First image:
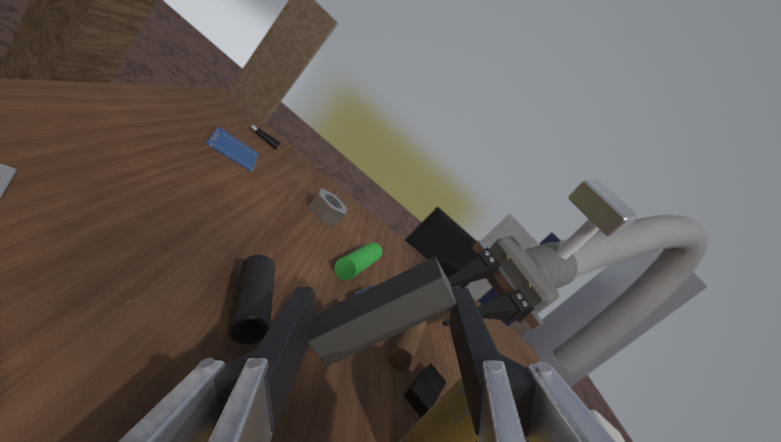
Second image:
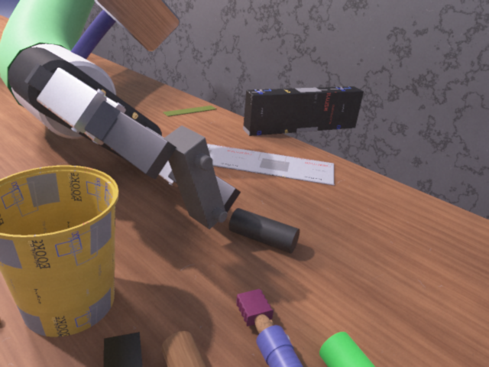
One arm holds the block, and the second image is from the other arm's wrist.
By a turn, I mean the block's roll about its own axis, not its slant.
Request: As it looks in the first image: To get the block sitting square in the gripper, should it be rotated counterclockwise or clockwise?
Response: clockwise
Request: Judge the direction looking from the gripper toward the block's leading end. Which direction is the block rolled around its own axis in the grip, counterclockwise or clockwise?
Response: counterclockwise
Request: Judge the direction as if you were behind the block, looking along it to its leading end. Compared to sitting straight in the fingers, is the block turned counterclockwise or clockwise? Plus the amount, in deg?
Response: counterclockwise, 28°
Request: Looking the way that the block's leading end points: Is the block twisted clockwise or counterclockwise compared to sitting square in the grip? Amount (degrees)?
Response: counterclockwise, 28°
